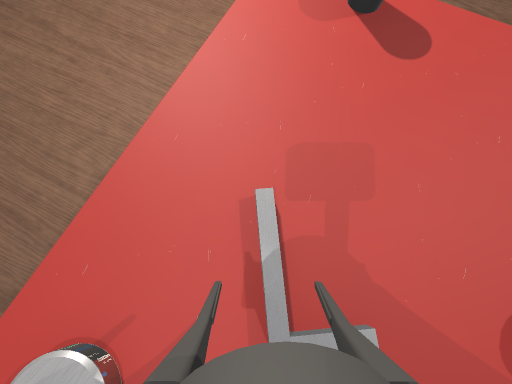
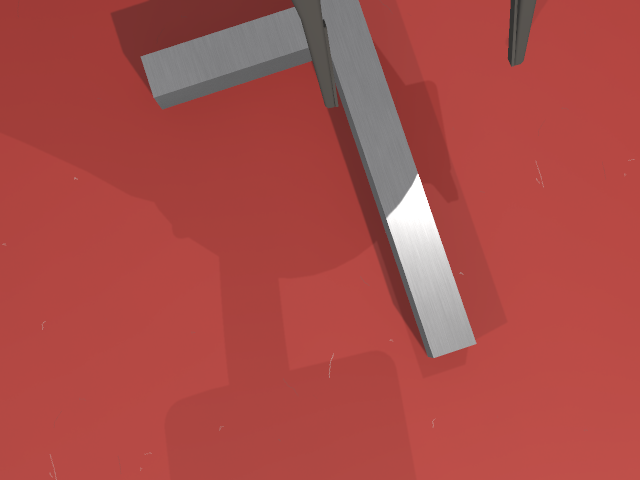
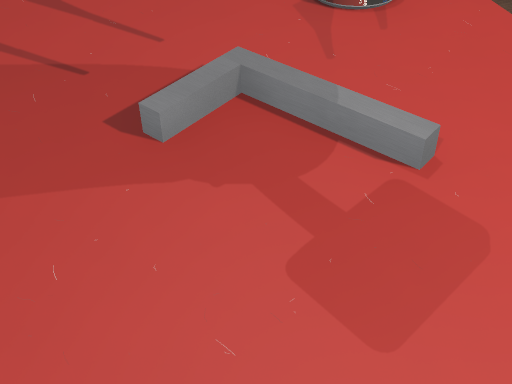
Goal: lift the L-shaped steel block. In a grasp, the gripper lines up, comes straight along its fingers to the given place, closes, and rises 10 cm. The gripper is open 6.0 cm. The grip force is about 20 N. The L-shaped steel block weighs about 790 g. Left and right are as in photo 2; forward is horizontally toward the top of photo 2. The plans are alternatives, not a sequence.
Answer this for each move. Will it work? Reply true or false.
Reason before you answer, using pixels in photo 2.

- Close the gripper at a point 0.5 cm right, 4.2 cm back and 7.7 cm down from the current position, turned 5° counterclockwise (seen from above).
Open fingertips: [349, 251] and [487, 207]
Their height above the table: 2.9 cm
Way in: clear.
Between the pads: nothing. They close 0.7 cm short of it.
Answer: false

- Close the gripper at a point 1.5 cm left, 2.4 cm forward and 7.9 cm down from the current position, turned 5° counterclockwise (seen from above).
Open fingertips: [300, 93] and [436, 51]
Their height above the table: 2.8 cm
Way in: clear.
Between the pads: nothing. They close 0.5 cm short of it.
Answer: false
